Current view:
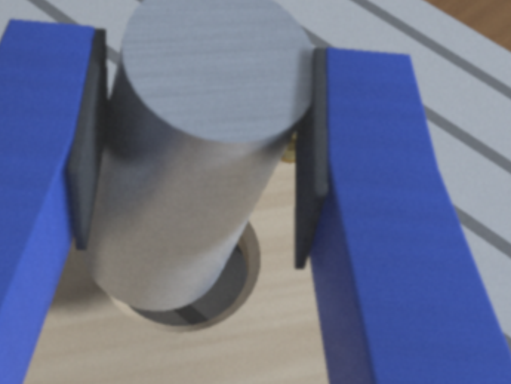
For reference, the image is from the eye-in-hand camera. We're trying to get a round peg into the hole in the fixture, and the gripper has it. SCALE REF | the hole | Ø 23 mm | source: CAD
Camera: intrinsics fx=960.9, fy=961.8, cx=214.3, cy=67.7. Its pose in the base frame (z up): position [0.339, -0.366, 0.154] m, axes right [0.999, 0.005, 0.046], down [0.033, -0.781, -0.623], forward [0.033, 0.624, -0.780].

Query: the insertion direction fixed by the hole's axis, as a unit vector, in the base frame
[0.00, 0.00, -1.00]
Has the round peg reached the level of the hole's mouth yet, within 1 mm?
No
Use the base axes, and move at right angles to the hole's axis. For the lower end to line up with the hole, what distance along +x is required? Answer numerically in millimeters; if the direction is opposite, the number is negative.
+4.1
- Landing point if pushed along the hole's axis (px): [154, 268]
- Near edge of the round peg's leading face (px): [151, 310]
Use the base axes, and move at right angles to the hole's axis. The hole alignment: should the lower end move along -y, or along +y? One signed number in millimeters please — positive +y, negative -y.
+2.4
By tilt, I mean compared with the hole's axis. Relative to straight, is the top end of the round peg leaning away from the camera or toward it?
It leans 3.1 degrees toward the camera.
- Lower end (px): [153, 239]
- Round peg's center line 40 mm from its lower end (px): [206, 97]
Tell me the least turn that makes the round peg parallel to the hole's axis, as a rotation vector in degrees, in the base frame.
[-3, -9, 0]
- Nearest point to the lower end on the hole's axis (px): [180, 226]
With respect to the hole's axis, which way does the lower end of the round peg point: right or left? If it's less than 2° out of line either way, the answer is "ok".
Left
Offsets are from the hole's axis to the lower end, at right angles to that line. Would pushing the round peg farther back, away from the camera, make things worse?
No
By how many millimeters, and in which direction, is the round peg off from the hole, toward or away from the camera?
2.3 mm toward the camera
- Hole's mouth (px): [179, 255]
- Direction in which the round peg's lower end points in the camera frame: [-0.21, 0.57, 0.79]
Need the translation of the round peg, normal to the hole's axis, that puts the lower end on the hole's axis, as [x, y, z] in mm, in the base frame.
[4.1, 2.4, 0.0]
